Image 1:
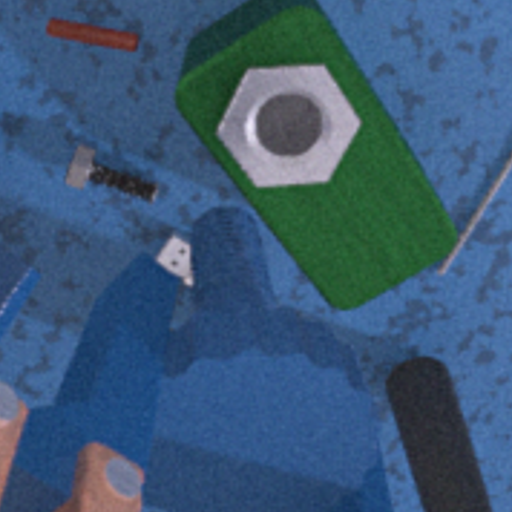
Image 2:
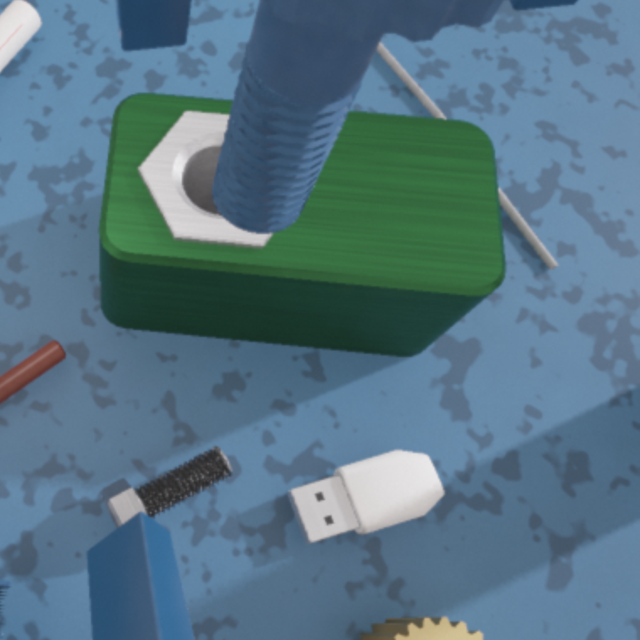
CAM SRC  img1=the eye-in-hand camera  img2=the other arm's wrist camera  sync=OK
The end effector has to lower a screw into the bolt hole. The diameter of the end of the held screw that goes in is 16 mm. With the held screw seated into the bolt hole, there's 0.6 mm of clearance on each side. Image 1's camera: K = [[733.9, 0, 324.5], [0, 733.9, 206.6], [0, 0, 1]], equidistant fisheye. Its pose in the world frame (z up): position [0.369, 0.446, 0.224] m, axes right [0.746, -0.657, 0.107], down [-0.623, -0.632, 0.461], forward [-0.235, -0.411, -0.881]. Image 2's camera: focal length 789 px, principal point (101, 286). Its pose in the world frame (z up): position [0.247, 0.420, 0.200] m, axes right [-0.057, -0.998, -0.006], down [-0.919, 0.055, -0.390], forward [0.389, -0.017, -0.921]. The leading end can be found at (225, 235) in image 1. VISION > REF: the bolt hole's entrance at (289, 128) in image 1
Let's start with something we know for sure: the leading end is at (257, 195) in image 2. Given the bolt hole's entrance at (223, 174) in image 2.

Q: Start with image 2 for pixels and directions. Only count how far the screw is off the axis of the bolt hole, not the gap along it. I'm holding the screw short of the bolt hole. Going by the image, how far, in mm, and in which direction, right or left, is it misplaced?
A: 7 mm, right
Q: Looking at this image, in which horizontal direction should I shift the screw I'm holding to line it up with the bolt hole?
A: To the left.
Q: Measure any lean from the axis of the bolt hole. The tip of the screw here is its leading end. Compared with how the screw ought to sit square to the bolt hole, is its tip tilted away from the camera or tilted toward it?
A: Toward it
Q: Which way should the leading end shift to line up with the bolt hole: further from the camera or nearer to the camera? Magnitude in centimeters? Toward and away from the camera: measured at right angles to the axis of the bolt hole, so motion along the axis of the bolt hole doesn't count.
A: 2.0 cm further
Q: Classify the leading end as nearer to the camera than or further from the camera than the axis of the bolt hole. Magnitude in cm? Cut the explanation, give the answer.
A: 2.0 cm nearer
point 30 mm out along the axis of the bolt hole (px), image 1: (298, 180)
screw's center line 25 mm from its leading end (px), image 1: (232, 298)
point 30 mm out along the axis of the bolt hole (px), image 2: (246, 86)
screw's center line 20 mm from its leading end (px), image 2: (284, 120)
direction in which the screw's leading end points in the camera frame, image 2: [-0.02, 0.45, 0.89]
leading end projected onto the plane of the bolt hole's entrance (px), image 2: (232, 265)
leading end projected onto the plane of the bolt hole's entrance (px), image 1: (226, 180)
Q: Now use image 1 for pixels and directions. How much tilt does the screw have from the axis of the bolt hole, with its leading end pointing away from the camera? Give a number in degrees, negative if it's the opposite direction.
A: 1
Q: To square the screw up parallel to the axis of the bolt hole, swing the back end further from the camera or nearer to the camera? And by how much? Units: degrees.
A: 1° further
